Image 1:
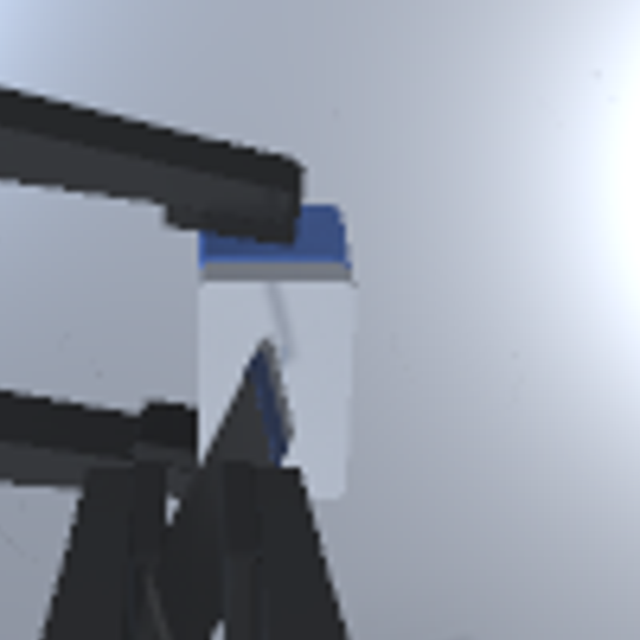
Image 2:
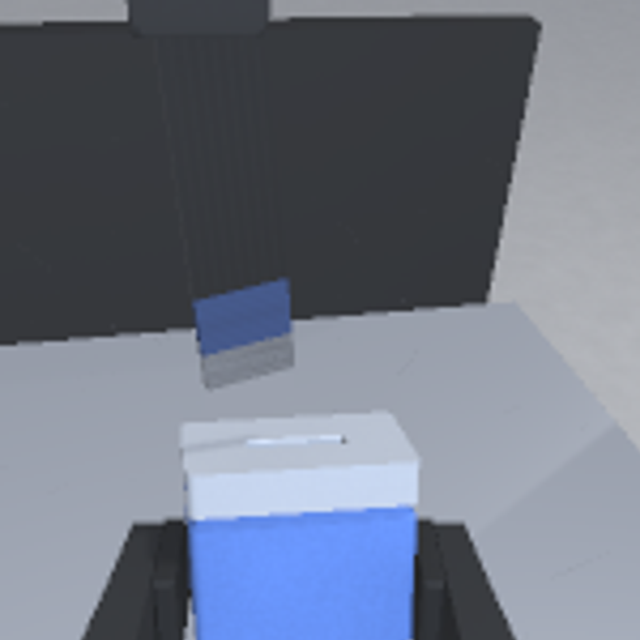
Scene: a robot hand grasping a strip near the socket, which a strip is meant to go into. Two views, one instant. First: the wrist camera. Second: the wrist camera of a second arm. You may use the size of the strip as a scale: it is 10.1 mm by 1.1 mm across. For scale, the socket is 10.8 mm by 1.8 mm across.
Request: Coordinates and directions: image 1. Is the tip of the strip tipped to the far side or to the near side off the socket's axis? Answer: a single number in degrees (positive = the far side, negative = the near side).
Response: 6

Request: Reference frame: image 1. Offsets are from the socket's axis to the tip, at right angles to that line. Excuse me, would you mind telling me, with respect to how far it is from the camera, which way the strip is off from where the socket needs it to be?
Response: Too near the camera

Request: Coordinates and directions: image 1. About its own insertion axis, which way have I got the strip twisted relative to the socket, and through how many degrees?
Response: Counterclockwise, through 15 degrees.

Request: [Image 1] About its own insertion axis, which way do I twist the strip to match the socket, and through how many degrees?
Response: Clockwise, through 15 degrees.

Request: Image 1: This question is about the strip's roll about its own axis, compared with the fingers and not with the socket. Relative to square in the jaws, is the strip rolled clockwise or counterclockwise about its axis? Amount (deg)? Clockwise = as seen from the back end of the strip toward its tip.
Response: Counterclockwise, 15 degrees

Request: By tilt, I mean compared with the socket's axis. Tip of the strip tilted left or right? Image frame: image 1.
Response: Right

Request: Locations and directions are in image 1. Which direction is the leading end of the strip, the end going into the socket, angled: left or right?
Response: right

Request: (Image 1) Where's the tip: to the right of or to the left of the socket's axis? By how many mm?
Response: 0 mm

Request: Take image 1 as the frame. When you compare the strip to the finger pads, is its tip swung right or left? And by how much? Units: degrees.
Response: Right, 12 degrees

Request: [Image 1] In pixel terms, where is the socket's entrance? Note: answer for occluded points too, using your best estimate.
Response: (273, 394)

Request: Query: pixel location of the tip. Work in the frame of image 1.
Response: (277, 385)

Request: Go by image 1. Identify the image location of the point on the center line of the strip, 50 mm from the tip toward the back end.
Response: (166, 638)

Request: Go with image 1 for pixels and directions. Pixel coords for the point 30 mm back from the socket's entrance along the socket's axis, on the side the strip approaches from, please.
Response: (281, 548)

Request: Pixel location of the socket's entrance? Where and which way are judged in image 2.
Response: (295, 441)

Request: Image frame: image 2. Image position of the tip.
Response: (250, 376)

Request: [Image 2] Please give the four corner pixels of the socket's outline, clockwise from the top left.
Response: (245, 441), (342, 435), (344, 441), (247, 447)

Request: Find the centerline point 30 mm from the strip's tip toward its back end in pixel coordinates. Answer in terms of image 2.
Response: (214, 77)

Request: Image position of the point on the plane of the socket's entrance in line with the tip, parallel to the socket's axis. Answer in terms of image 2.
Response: (252, 443)

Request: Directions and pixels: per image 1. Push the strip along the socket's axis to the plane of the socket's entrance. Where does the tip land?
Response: (275, 352)
